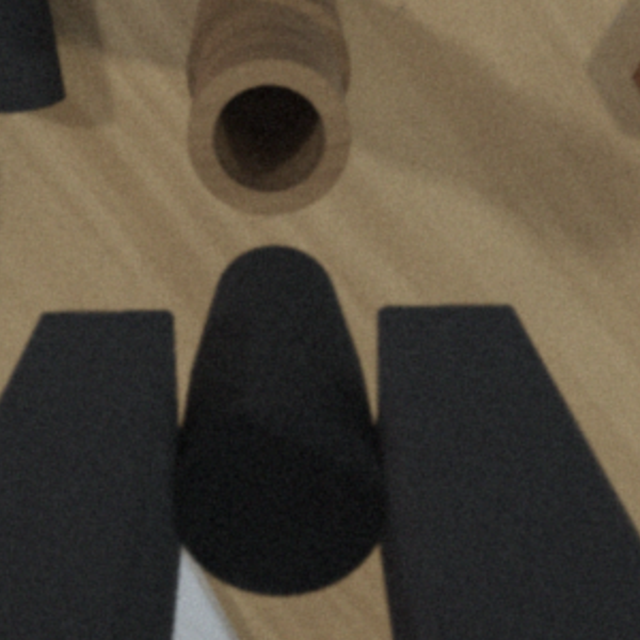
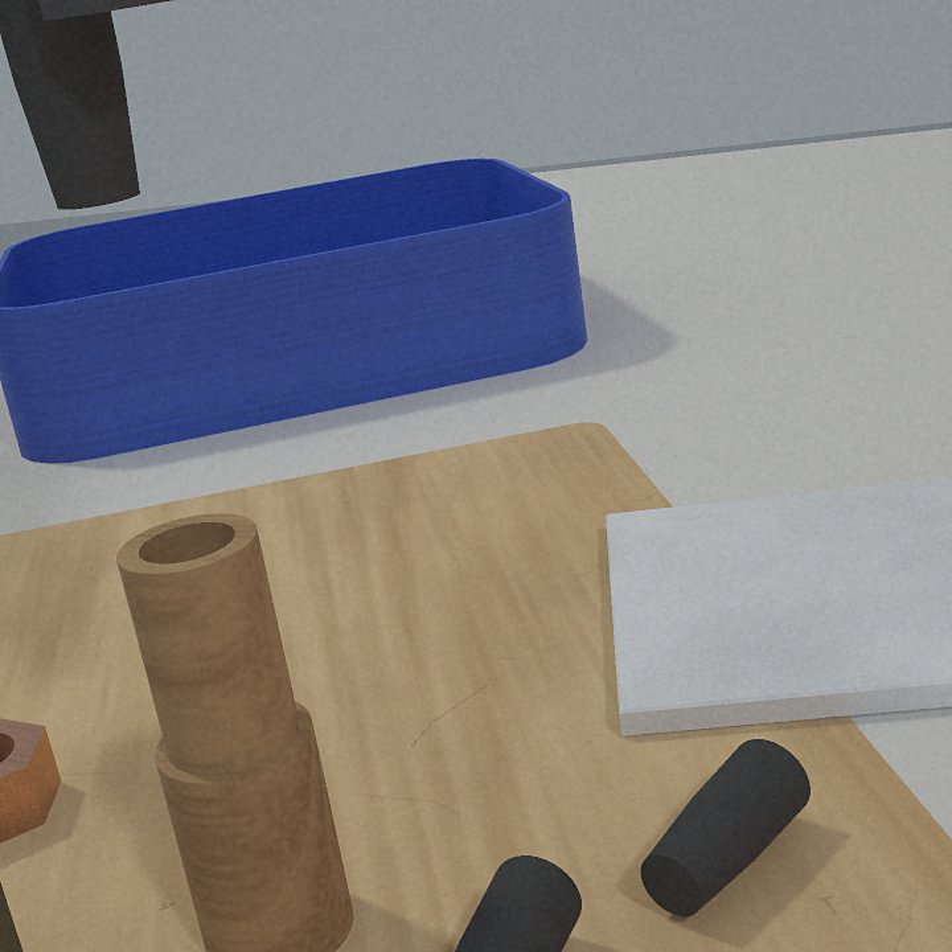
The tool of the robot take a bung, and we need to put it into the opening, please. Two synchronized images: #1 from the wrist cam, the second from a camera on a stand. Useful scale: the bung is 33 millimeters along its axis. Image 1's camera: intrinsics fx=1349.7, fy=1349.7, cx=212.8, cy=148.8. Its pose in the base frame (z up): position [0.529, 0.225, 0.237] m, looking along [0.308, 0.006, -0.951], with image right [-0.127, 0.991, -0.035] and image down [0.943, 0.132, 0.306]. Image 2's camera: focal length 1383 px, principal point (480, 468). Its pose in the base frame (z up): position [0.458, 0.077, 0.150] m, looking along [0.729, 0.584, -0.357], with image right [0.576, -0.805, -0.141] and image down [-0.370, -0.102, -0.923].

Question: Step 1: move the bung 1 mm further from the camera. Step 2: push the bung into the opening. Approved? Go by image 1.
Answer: Yes. It's already straight, so go ahead.
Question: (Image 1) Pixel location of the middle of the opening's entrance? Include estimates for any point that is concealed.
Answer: (269, 139)
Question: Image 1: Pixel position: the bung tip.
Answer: (274, 301)
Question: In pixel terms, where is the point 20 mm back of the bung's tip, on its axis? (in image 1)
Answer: (277, 408)
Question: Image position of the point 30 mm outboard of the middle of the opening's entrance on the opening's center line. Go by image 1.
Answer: (270, 223)
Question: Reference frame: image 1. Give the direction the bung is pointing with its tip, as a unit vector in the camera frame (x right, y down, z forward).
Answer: [0.03, -0.31, 0.95]
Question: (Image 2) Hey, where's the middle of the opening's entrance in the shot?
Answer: (187, 542)
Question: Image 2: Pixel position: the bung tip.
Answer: (99, 200)
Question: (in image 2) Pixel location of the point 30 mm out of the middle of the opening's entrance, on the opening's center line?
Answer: (141, 351)
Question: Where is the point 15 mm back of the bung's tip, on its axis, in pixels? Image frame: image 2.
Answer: (71, 87)
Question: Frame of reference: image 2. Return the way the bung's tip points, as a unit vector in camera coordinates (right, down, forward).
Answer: [0.14, 0.92, 0.36]
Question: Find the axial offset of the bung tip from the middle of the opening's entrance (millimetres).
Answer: 52
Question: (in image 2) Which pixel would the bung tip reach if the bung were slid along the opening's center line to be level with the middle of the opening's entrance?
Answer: (182, 544)
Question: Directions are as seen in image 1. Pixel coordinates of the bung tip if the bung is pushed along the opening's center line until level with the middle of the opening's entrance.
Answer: (271, 133)
